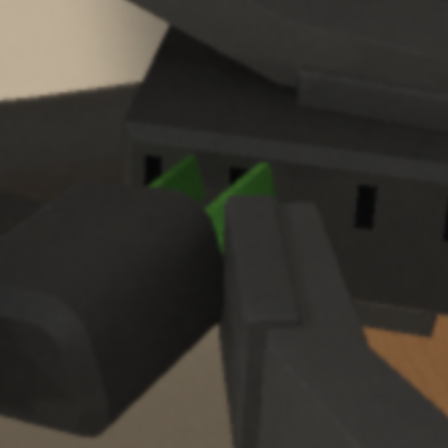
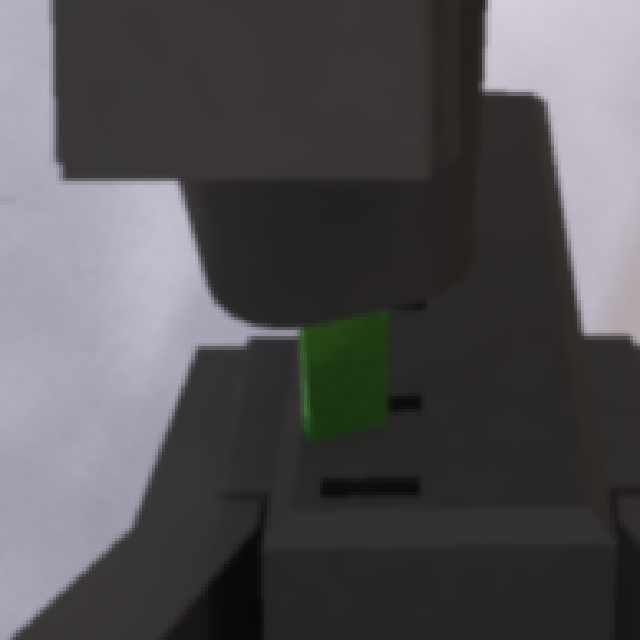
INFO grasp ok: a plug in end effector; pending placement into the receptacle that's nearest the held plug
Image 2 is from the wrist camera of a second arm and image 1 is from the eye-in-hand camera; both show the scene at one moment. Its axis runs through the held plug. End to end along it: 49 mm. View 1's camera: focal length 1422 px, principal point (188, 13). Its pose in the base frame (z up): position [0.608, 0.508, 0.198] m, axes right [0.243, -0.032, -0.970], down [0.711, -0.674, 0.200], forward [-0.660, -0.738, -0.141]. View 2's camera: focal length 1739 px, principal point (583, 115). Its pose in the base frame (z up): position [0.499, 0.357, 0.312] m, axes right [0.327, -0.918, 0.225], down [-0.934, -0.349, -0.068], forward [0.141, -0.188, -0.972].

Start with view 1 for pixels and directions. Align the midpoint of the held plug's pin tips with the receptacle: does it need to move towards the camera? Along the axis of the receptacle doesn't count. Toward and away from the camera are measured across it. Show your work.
View 1: tip at (233, 178), receptacle at (195, 183)
View 2: tip at (327, 368), receptacle at (373, 443)
Let g be the gap along the axis, d the offset away from view 1's camera, and s the offset to the right in view 1
s ≈ 5.0 mm
In view 1 it looks -2.5 mm out along the axis: 0.57 g + 0.82 d - 0.02 s = -2.5
In view 2 it looks 6.2 mm out along the axis: 0.86 g - 0.14 d + 0.49 s = 6.2
Solving: g = 3.5 mm, d = -5.4 mm
Answer: No

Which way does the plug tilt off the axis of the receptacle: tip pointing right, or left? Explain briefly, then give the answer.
Tip at (233, 178)
30 mm back along its center line: (103, 286)
If it were straight, that would be at (191, 309)
The difference has a component of 90.8 px left
At about 8.01 px/mm, that's 90.8 / 8.01 = 11.3 mm
Its rear end leans asin(11.3 / 30) = 22° that way, so its tip points right
Answer: Right

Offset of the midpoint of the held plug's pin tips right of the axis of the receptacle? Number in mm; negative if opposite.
+5.0

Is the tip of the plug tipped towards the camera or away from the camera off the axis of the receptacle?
Towards

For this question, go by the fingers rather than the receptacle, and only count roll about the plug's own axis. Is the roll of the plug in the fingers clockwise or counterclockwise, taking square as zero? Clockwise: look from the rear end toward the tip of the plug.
Counterclockwise

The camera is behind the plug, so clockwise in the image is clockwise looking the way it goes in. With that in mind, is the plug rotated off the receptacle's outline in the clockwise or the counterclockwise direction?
It's rotated off in the counterclockwise direction.

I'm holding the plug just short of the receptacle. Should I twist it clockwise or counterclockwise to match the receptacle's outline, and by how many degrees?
Clockwise, 17 degrees.
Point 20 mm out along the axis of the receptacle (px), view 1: (165, 264)
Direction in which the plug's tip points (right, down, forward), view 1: [0.57, -0.37, 0.74]
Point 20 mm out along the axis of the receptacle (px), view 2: (371, 211)
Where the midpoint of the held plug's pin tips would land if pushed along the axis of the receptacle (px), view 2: (327, 405)
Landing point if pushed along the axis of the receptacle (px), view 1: (237, 165)

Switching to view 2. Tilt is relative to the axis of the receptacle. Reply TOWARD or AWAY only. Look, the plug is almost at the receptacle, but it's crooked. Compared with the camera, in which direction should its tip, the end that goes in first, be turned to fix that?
TOWARD
